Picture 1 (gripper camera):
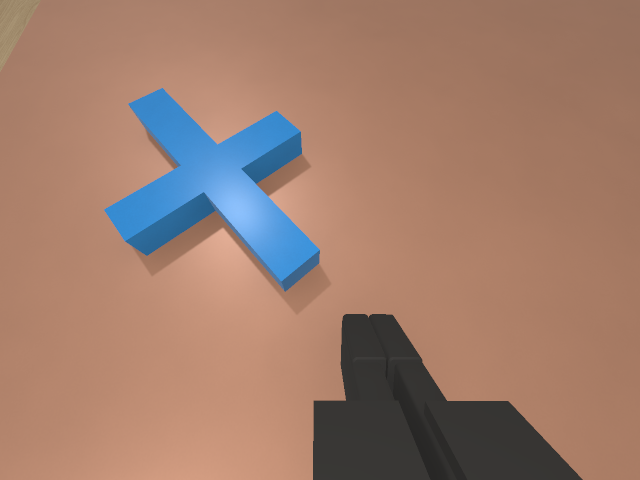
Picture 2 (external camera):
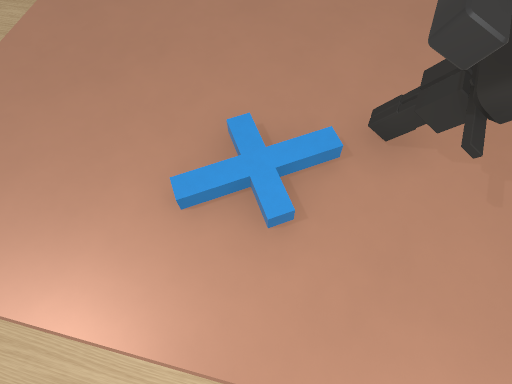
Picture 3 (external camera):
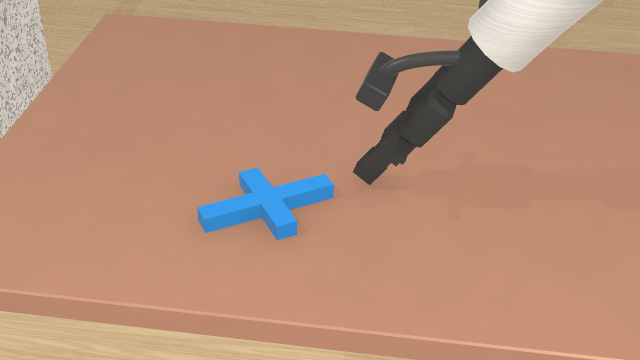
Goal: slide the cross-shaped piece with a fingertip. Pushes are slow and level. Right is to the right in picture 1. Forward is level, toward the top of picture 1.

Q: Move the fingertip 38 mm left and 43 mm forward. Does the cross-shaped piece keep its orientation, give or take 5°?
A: Yes
